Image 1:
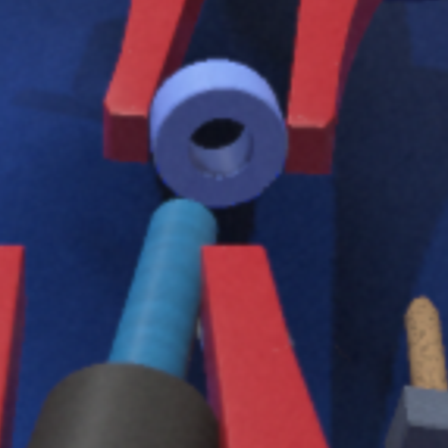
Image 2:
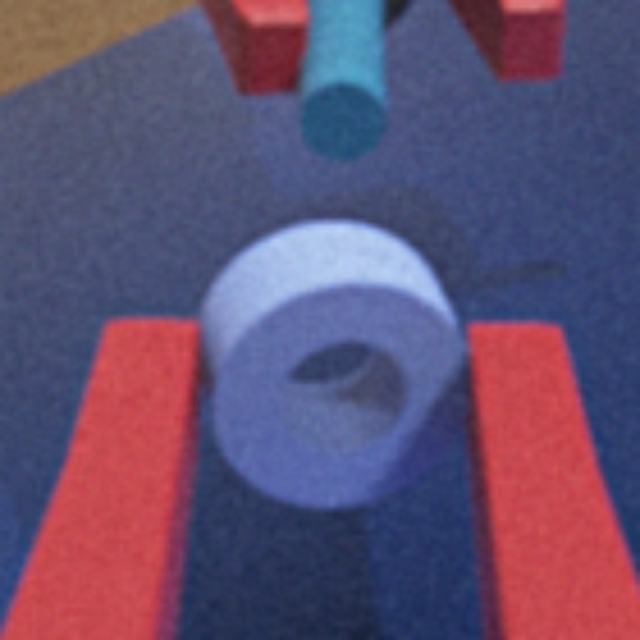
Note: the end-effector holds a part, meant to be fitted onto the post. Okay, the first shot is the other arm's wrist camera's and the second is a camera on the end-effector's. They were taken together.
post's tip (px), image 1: (183, 228)
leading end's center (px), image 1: (220, 148)
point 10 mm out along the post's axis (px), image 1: (195, 184)
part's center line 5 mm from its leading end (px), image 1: (216, 130)
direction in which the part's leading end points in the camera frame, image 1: [0.03, 0.33, -0.94]
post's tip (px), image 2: (342, 121)
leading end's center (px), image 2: (320, 333)
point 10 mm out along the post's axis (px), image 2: (342, 179)
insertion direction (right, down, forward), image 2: [0.01, -0.31, 0.95]
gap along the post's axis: 26.1 mm
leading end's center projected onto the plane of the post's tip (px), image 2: (324, 160)
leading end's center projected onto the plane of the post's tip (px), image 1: (196, 257)
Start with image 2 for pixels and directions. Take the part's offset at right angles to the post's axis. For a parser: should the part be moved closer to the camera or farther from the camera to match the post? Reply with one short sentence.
It should be moved closer to the camera.
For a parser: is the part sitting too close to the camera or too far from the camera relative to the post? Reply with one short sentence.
It is too far from the camera.
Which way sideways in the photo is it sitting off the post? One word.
left
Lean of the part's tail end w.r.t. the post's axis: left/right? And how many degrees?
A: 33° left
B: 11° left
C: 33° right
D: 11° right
D
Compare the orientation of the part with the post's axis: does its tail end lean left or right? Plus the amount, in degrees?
11° right
